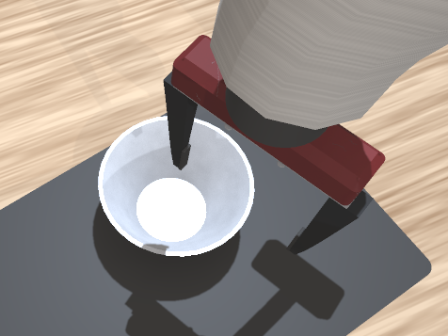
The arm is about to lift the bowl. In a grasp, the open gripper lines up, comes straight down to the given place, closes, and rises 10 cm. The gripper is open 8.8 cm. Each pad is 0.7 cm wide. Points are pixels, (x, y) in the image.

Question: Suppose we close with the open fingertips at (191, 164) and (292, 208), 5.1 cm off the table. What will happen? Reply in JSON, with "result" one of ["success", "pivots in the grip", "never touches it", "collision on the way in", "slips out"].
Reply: {"result": "pivots in the grip"}
